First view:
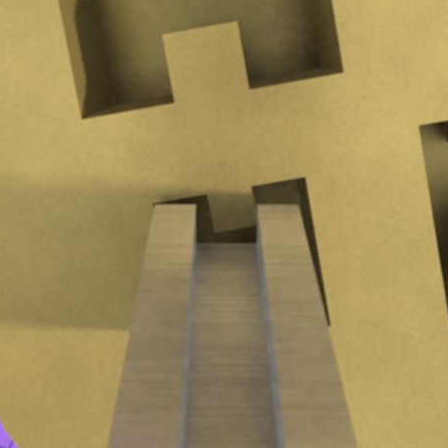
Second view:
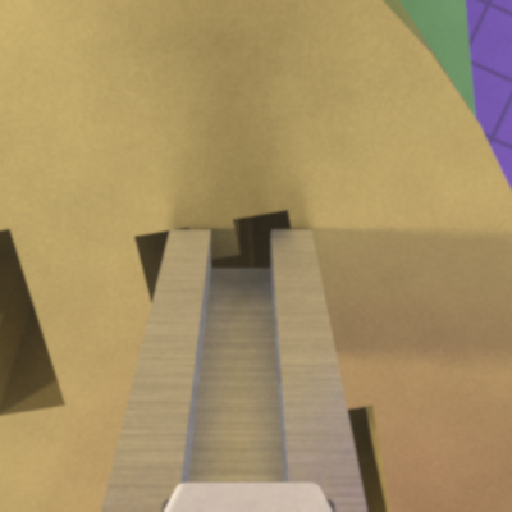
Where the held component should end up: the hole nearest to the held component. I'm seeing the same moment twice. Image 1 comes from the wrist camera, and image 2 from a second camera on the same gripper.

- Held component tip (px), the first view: [226, 271]
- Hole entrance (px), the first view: [242, 265]
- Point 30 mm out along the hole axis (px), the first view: [242, 303]
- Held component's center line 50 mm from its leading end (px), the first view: [228, 399]
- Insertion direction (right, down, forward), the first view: [0.02, -0.13, 0.99]
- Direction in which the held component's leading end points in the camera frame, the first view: [0.00, -0.28, 0.96]
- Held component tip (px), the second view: [240, 296]
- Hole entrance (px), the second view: [225, 289]
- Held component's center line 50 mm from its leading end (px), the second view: [238, 422]
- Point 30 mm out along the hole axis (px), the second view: [225, 378]
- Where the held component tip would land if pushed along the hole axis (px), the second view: [240, 287]
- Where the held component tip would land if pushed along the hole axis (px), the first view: [226, 267]

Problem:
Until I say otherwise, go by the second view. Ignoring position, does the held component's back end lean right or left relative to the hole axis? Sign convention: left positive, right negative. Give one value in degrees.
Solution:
+1

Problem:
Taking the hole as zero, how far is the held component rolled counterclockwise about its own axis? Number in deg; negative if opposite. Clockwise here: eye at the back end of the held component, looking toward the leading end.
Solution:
-10

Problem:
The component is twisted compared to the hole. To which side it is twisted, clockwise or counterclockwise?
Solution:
Clockwise

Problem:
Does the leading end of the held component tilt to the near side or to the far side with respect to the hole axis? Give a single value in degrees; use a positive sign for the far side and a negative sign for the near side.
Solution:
+9

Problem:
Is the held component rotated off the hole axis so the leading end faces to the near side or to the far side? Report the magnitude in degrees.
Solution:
Far side, 9°

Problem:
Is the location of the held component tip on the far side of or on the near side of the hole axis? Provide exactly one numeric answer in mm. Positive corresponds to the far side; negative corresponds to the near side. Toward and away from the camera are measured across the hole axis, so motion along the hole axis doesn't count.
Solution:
-0.5

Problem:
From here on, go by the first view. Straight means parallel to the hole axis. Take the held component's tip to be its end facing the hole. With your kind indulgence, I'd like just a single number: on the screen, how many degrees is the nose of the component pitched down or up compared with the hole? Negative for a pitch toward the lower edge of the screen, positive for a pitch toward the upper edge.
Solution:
+9°

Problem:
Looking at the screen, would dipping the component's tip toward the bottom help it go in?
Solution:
Yes
